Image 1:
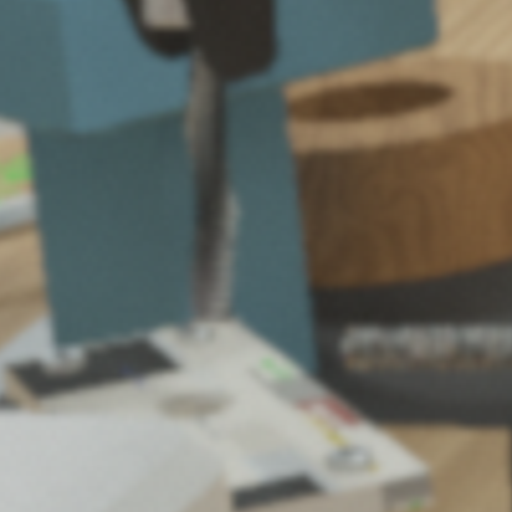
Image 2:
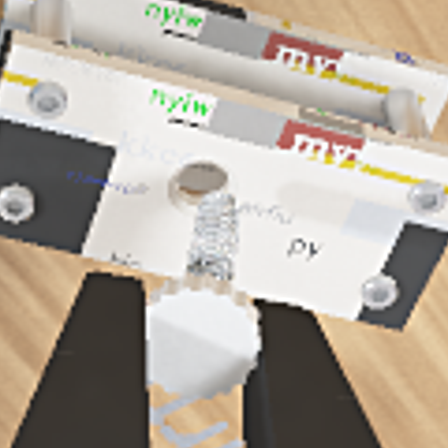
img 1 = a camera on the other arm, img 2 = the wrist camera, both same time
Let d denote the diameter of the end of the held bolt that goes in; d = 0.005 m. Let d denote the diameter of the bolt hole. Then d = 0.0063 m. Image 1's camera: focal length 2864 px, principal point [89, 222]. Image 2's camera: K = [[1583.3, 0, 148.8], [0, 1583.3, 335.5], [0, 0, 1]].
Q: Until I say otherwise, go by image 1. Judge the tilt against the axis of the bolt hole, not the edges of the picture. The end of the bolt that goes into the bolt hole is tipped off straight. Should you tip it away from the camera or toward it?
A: away
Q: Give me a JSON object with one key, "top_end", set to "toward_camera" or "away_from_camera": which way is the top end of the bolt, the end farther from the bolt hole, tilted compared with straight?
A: {"top_end": "away_from_camera"}
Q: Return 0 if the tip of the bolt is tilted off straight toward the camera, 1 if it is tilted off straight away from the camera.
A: 0
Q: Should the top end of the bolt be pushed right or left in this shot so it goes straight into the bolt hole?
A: Left.
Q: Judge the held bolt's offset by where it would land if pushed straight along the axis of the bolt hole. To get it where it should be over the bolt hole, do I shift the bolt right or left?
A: left
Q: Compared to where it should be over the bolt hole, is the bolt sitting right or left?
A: right
